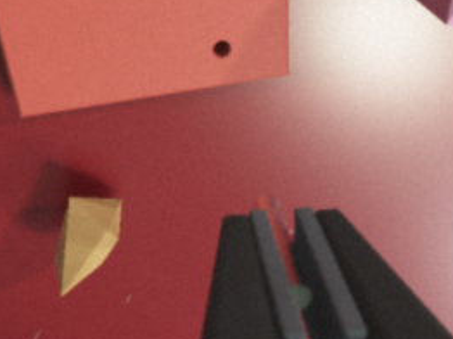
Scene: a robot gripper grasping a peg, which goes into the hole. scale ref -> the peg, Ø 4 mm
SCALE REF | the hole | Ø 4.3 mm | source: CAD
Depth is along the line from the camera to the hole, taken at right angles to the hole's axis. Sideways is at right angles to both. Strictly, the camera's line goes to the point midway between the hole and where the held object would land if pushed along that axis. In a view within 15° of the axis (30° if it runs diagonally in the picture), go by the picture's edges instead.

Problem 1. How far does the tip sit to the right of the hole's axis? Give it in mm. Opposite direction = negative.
-3.9
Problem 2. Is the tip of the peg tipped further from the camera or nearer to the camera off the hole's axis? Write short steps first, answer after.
Tip at (266, 205)
20 mm back along its center line: (286, 268)
If it were straight, that would be at (297, 283)
The difference has a component of 17.0 px nearer to the camera
At about 5.34 px/mm, that's 17.0 / 5.34 = 3.2 mm
Its back end leans asin(3.2 / 20) = 9° that way, so its tip points further from the camera
=> Further
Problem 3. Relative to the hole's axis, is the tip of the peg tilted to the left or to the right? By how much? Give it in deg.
Right, 1°
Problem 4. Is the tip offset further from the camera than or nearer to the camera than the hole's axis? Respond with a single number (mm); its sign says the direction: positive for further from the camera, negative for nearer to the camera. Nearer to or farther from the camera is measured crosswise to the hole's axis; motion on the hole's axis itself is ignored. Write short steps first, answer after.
Tip at (266, 205), hole at (221, 49)
Gap along the axis ≈ 72.5 mm
Pushed straight in, it lands at (200, 41)
Its miss has a component of 16.3 px nearer to the camera
Scale that way ≈ 3.9 px/mm
Offset = 16.3 / 3.9 = 4.2 mm
=> -4.2
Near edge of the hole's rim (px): (218, 41)
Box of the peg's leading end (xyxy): [253, 194, 278, 216]
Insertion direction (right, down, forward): [-0.10, -0.61, 0.79]
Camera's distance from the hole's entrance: 18.5 cm
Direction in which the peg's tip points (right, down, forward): [-0.01, -0.50, 0.87]
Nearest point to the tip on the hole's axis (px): (296, 215)
